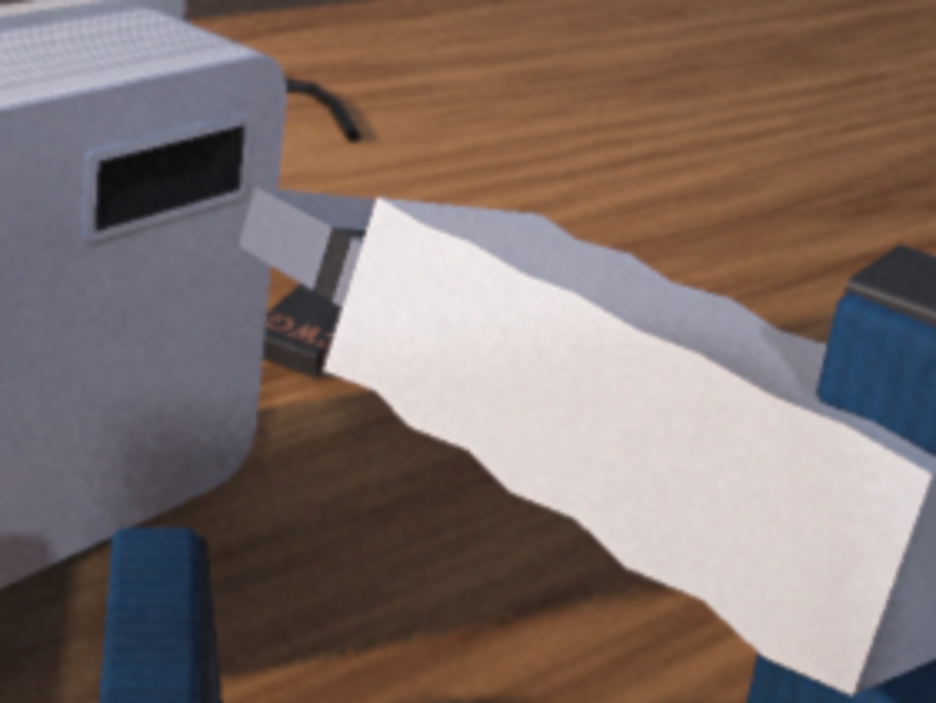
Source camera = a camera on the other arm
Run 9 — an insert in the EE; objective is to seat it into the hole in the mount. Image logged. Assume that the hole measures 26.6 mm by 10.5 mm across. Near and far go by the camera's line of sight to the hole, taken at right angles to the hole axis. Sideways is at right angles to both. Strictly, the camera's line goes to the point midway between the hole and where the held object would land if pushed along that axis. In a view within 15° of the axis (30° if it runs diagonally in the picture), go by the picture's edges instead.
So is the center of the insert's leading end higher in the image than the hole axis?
Yes

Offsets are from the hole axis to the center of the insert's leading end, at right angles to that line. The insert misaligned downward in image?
No

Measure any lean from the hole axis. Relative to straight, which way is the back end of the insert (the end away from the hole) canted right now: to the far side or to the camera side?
Camera side

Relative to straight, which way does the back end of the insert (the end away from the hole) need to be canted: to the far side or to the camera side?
Far side

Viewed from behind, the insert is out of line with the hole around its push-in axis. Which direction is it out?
Clockwise

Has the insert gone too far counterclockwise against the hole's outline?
No

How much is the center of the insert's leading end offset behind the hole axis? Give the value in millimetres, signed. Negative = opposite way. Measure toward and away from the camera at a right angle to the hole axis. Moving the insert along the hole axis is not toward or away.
-6

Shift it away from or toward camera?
Away

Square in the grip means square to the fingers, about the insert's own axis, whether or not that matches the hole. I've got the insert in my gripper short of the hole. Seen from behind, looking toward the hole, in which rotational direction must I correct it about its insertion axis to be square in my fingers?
Counter-clockwise

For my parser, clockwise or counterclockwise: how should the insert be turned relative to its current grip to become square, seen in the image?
counterclockwise

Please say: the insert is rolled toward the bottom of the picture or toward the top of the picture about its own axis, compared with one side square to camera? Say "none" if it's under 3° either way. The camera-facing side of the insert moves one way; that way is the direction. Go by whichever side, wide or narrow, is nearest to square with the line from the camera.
Down
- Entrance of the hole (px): x=172, y=176
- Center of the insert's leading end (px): x=311, y=220
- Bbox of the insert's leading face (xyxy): [238, 186, 378, 250]
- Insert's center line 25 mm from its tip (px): x=472, y=305

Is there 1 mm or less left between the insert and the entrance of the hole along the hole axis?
No
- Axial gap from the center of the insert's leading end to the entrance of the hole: 30 mm
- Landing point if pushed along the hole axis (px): x=158, y=139
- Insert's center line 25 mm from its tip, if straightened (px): x=476, y=306
